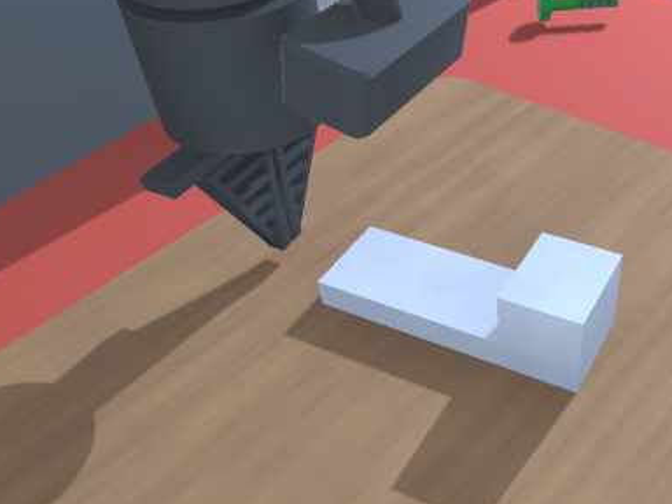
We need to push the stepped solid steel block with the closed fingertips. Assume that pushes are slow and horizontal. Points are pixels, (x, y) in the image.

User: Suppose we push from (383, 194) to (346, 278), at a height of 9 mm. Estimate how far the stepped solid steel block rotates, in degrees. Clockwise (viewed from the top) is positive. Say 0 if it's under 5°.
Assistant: -24
